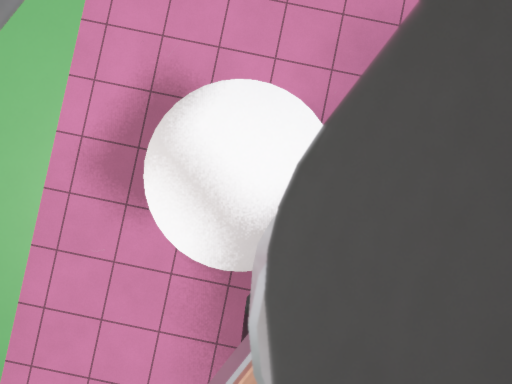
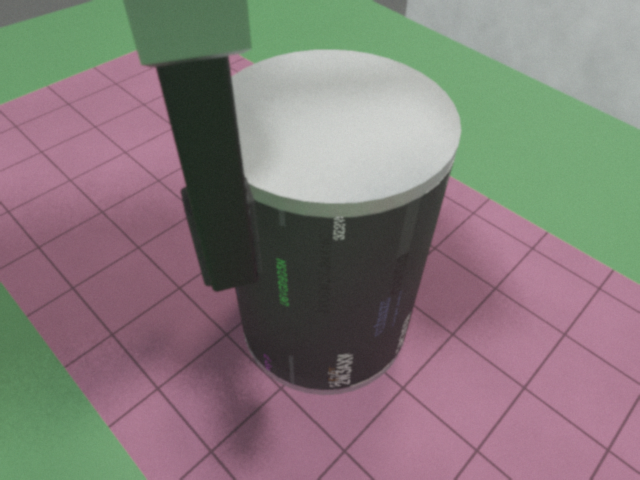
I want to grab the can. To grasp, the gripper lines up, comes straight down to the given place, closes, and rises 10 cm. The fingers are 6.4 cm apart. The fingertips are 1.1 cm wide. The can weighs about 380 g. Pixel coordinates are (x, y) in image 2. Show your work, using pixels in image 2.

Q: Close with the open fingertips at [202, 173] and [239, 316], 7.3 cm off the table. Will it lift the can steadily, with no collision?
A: Way in: clear.
The fingers overlap it by 3.7 cm from their tips.
They meet a corner or a slope.
That's too steep for friction to hold.
Answer: No.
